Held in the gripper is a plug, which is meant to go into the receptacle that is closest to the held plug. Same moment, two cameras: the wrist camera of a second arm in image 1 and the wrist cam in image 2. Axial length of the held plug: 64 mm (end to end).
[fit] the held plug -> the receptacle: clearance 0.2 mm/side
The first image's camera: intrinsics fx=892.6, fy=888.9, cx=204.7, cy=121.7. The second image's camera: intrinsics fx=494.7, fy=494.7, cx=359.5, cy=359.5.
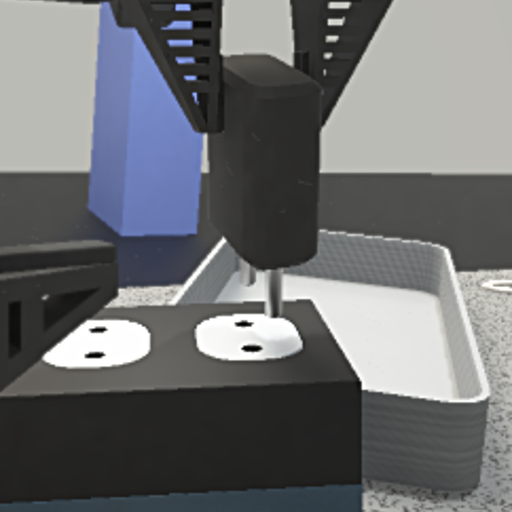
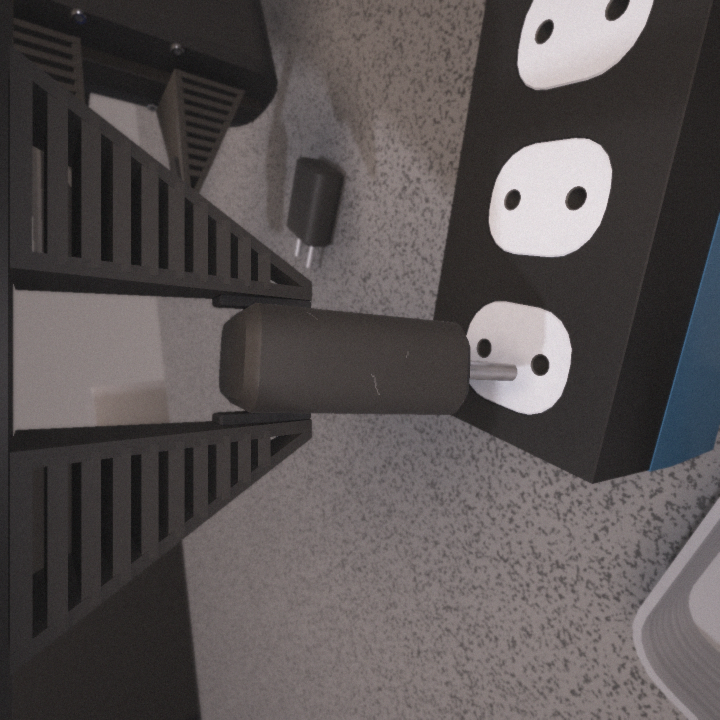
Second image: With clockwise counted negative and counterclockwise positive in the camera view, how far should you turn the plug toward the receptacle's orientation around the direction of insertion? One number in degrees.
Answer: -14.1°
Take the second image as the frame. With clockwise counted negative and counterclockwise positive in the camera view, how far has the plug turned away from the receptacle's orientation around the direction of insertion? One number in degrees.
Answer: +14.1°
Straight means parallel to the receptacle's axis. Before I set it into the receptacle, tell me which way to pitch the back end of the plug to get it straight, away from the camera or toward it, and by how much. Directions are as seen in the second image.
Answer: Toward the camera by 10.5°
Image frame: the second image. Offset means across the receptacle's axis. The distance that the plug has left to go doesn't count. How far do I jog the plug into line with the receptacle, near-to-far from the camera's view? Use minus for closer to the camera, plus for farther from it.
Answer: +1 mm
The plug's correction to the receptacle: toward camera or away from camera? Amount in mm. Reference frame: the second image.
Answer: Away from camera, 1 mm.
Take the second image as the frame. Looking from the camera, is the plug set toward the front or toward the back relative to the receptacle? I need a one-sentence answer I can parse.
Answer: It is set toward the front.
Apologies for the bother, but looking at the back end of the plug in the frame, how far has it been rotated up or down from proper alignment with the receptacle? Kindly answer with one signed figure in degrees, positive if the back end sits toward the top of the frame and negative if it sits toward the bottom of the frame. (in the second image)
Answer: +3.2°
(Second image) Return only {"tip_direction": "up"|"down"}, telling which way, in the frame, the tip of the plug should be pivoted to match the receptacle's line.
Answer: {"tip_direction": "up"}
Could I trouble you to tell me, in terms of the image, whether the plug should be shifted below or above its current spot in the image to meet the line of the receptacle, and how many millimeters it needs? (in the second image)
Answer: Above, 4 mm
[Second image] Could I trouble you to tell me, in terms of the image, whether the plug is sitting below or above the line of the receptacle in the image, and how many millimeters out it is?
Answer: Below, 4 mm
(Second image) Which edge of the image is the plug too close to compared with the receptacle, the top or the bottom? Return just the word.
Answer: bottom
